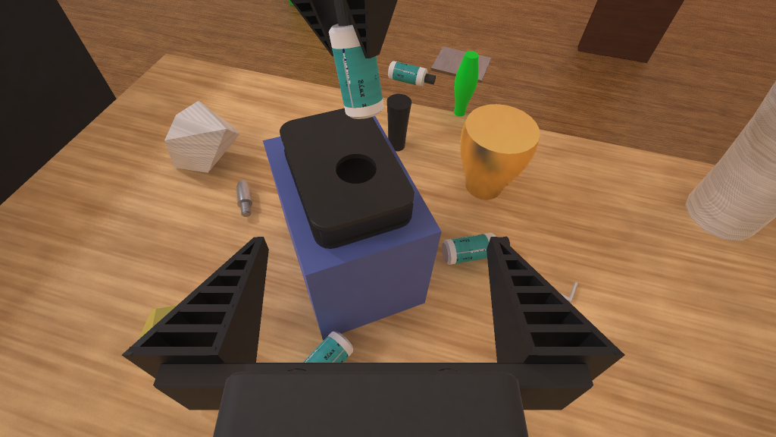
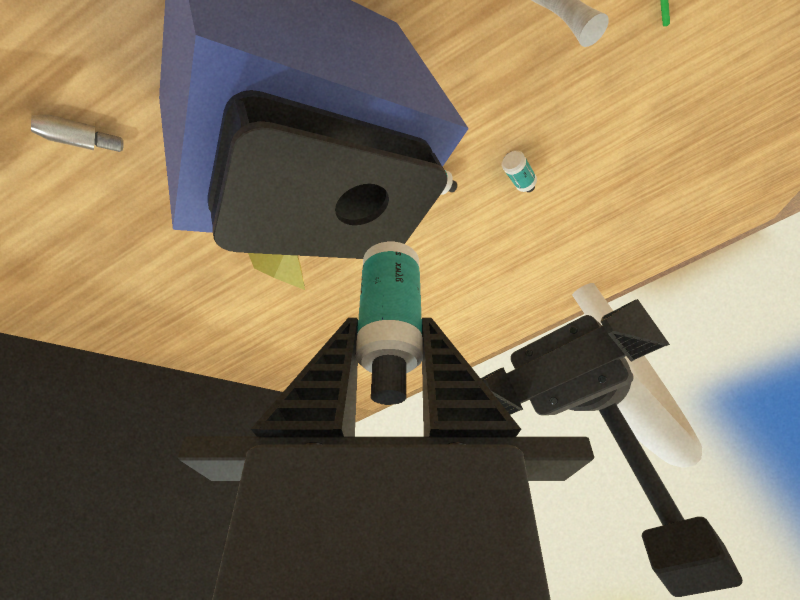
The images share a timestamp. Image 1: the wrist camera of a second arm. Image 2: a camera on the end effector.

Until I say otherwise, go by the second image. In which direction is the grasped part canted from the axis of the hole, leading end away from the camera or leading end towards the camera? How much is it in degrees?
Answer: 13° away
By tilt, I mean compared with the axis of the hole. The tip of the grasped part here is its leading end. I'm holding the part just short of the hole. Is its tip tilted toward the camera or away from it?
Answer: Away from the camera.
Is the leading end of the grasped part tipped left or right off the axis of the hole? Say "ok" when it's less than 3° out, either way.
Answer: right
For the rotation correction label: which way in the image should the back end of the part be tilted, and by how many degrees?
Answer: Right, 17°
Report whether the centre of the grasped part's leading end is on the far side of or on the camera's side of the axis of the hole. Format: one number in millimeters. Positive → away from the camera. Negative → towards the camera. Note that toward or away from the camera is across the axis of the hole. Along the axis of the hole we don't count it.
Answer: -9
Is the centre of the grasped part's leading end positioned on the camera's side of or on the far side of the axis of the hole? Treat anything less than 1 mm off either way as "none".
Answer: camera's side
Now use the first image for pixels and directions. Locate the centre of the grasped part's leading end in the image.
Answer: (365,112)
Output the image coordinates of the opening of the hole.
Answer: (356,168)
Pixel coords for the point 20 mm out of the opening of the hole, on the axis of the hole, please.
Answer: (355,145)
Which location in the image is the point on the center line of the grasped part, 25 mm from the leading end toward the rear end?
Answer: (357,68)
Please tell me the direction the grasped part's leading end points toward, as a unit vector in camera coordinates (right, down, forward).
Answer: [0.14, 0.82, 0.55]
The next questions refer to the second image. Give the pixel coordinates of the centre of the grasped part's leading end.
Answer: (391,258)
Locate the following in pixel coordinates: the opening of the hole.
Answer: (362,205)
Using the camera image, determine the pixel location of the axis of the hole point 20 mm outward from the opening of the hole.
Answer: (375,237)
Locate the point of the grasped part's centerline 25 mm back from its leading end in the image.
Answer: (390,308)
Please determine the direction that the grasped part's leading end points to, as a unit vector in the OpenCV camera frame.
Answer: [0.00, -0.79, 0.61]
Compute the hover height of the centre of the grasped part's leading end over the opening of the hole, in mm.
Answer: 39
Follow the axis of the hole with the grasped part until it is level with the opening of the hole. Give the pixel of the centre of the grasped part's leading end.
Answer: (362,190)
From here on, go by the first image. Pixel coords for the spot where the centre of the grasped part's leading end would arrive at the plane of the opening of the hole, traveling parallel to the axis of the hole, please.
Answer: (366,160)
